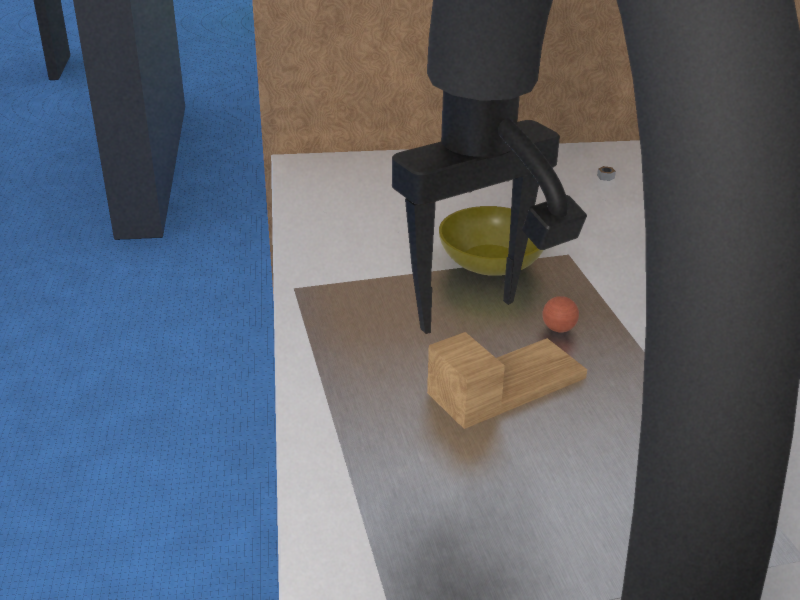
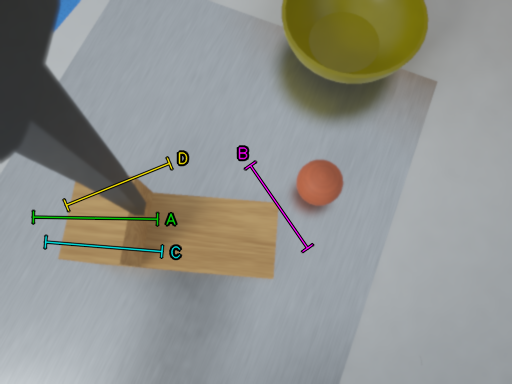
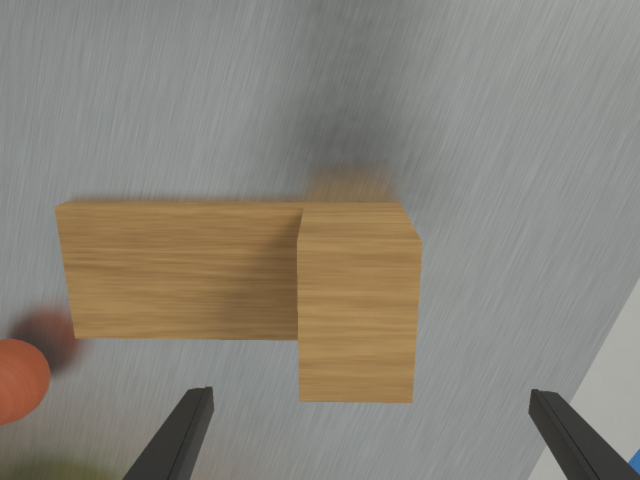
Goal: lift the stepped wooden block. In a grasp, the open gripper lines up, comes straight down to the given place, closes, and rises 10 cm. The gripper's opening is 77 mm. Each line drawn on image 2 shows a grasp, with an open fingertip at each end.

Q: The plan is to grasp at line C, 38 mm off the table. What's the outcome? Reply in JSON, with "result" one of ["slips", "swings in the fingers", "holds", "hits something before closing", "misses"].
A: {"result": "holds"}
